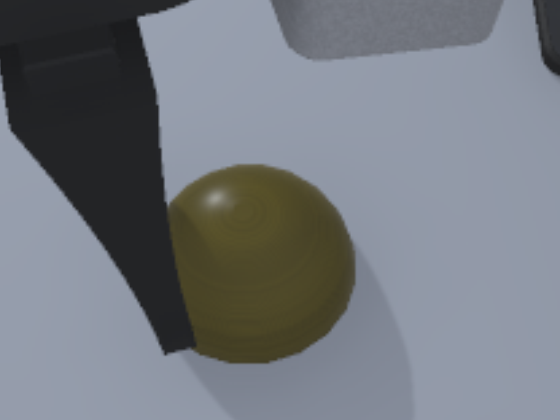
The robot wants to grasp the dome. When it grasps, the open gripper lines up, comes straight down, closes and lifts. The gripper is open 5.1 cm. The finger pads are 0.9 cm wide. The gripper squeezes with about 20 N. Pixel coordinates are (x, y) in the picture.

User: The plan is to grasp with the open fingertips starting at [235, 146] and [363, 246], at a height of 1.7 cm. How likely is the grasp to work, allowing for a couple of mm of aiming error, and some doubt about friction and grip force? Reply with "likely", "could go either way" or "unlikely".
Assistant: unlikely
